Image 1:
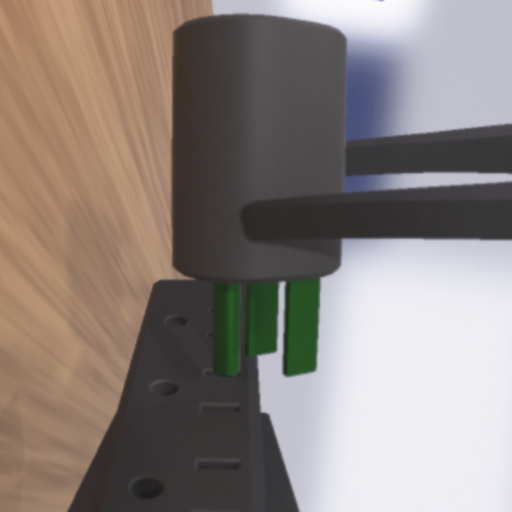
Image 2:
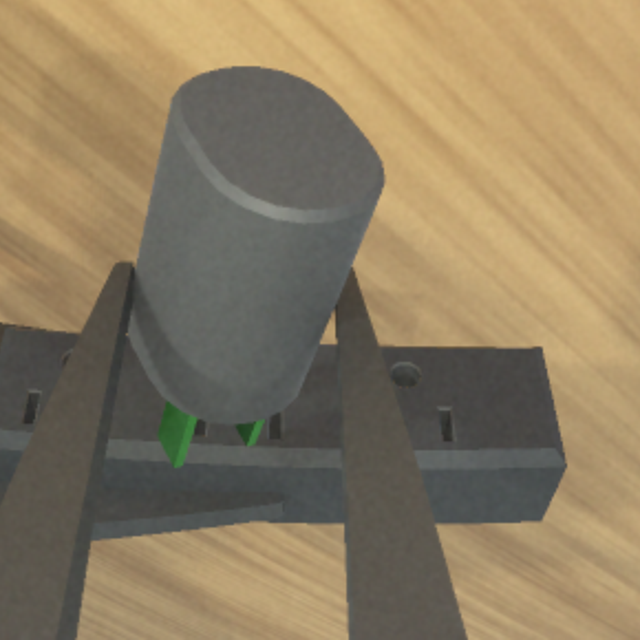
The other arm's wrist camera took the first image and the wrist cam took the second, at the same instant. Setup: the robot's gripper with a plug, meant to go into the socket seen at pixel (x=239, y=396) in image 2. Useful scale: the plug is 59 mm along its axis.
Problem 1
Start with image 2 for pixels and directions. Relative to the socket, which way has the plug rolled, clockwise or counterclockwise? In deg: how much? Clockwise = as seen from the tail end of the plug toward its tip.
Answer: 29 deg counterclockwise

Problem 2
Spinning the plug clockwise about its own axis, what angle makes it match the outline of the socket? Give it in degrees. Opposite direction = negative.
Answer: +29

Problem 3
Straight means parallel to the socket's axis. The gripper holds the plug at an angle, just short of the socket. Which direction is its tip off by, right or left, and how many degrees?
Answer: Left, 11 degrees

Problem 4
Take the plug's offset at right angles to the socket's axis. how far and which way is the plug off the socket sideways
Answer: 7.8 mm left

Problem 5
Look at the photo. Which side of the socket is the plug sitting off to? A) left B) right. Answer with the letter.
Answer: A

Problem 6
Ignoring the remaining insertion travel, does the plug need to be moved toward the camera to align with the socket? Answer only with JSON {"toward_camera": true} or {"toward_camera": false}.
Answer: {"toward_camera": false}

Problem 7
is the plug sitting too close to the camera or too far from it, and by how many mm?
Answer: too close to the camera, 10.8 mm

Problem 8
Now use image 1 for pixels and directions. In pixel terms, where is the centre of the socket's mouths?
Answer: (194, 388)

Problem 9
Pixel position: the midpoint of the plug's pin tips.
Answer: (255, 368)

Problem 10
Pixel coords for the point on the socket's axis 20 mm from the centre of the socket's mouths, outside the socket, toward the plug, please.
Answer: (193, 293)

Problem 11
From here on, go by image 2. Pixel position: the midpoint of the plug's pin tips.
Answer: (192, 416)

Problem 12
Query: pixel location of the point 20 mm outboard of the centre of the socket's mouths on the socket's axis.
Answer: (240, 320)

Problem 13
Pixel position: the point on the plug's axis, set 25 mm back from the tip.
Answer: (223, 315)

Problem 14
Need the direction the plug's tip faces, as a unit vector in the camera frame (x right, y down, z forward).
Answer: [-0.25, 0.78, 0.57]

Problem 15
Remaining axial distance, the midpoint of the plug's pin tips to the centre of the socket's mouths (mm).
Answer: 9.0 mm

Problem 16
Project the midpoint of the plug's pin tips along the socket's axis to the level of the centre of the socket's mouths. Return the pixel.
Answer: (193, 447)

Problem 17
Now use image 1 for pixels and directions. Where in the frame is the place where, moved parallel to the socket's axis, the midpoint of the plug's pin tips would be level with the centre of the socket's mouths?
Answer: (253, 410)
